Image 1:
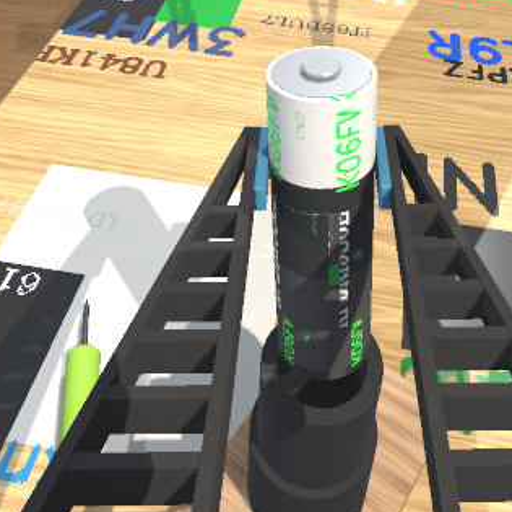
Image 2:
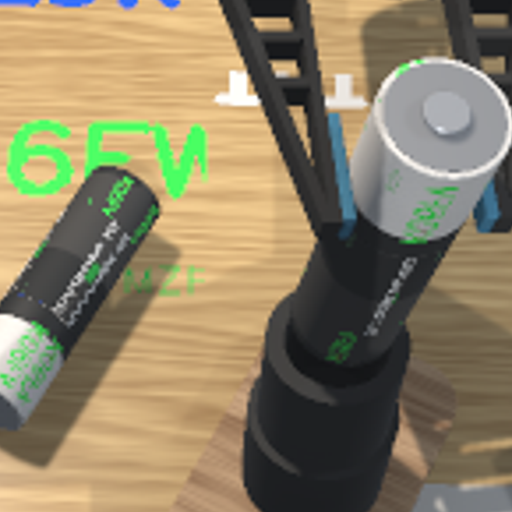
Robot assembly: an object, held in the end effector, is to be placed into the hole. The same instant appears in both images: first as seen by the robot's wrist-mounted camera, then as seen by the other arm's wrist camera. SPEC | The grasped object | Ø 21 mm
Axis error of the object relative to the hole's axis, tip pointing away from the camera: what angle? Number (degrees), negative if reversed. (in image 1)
-8
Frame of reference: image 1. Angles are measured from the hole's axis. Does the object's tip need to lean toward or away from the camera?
It needs to lean away from the camera.
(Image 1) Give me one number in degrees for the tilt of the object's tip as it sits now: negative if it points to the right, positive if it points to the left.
-6°
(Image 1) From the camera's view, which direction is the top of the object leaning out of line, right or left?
Left
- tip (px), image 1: [324, 340]
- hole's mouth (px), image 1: [322, 362]
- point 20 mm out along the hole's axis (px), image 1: [329, 309]
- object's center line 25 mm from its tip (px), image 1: [323, 256]
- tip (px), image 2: [343, 317]
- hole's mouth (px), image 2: [337, 341]
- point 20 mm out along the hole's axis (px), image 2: [349, 284]
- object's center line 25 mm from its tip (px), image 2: [373, 257]
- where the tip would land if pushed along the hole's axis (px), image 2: [338, 341]
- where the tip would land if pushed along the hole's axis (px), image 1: [321, 362]
